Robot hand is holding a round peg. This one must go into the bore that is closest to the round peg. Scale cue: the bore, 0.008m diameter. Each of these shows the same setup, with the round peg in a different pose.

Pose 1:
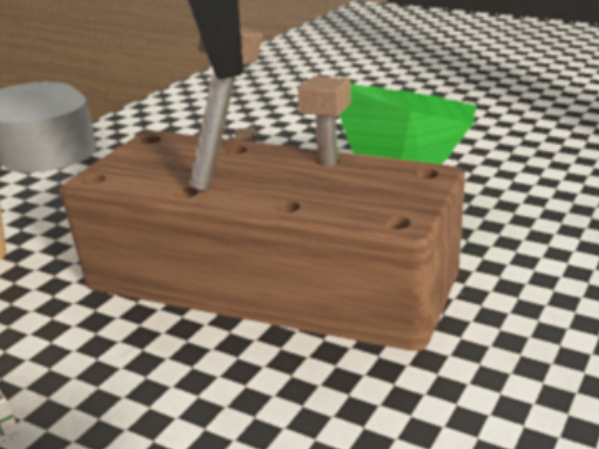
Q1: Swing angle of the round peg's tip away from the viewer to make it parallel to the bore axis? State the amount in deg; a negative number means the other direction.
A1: 4

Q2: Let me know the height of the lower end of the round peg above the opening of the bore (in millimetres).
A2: 0.9

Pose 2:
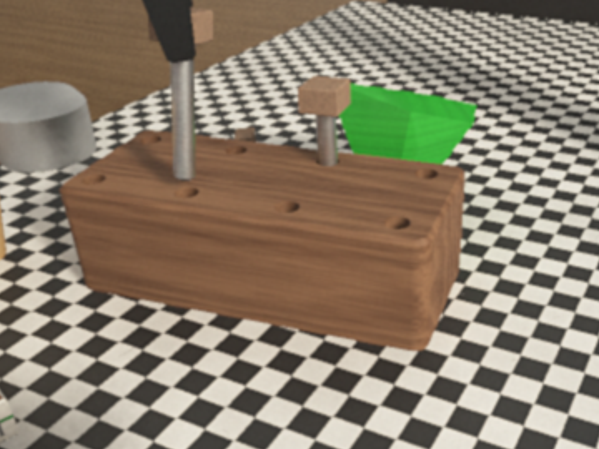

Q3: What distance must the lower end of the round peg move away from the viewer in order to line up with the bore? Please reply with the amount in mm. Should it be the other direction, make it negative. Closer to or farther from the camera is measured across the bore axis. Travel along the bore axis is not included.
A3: -1.8

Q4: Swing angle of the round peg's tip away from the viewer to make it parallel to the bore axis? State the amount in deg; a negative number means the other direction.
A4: 4

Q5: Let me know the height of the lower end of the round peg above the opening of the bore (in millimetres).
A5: 4.0

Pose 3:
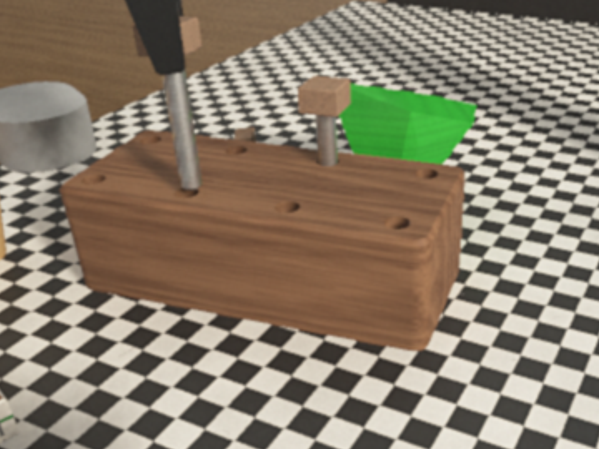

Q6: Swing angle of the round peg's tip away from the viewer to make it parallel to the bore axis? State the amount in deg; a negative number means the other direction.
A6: 2

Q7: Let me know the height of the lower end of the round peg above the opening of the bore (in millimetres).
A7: 1.5

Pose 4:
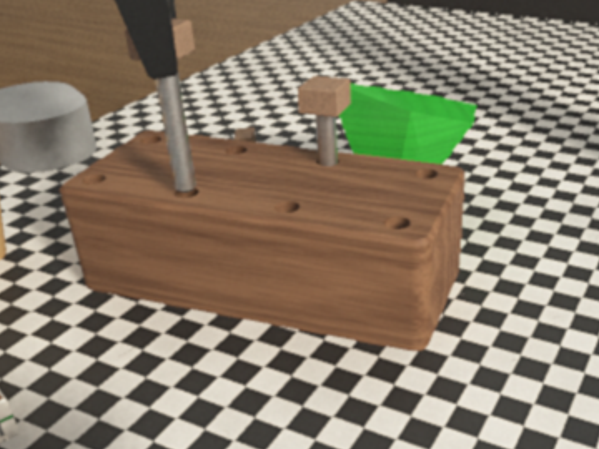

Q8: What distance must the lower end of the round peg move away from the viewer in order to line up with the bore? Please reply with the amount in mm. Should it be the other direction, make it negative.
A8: 0.0

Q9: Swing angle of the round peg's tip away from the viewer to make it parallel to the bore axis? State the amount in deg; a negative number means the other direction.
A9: 0

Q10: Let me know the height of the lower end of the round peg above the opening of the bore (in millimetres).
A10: 1.1

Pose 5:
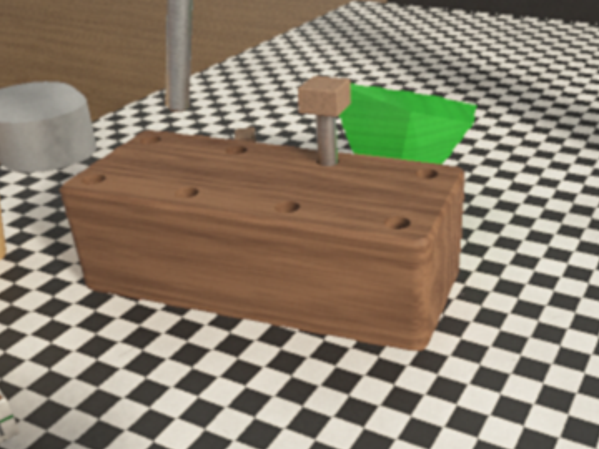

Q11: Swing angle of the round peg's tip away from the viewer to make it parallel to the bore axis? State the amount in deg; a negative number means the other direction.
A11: -4

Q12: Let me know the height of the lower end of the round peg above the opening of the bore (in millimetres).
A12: 27.9
